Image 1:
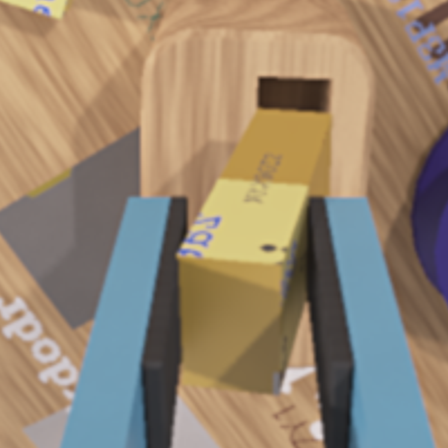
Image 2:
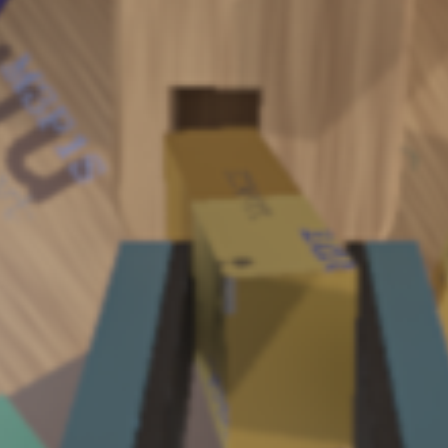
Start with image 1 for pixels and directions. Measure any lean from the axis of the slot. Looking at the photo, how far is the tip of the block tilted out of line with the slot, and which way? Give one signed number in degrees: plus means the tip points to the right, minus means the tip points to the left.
11°
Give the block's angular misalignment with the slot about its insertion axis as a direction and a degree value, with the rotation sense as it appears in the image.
anticlockwise 2 deg
